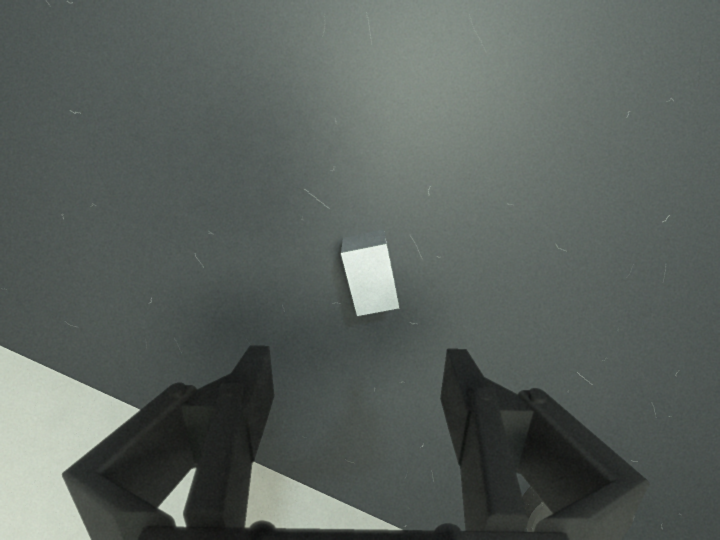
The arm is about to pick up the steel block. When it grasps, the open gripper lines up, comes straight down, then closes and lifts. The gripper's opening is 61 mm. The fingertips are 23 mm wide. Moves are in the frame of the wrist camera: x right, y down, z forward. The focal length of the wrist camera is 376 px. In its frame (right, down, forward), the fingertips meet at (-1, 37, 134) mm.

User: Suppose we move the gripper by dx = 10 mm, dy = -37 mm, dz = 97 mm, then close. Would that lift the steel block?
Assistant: Yes.

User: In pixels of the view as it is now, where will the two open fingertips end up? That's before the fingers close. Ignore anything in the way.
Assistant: (325, 269) and (424, 270)
